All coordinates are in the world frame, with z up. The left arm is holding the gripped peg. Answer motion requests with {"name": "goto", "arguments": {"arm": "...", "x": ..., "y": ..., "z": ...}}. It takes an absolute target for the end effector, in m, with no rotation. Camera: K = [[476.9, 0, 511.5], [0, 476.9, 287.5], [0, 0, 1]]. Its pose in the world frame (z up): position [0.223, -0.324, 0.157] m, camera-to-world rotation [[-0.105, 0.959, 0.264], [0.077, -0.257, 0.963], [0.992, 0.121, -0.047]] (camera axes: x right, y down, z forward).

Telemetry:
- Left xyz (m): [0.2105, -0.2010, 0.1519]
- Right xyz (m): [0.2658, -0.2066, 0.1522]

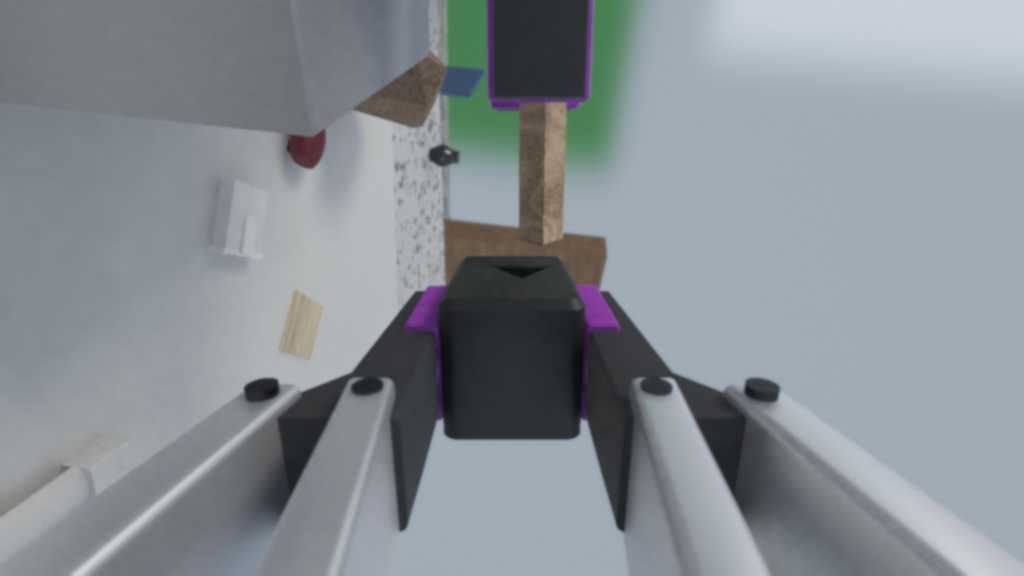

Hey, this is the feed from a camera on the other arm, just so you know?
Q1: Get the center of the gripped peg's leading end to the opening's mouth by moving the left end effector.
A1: {"name": "goto", "arguments": {"arm": "left", "x": 0.2165, "y": -0.2099, "z": 0.1477}}
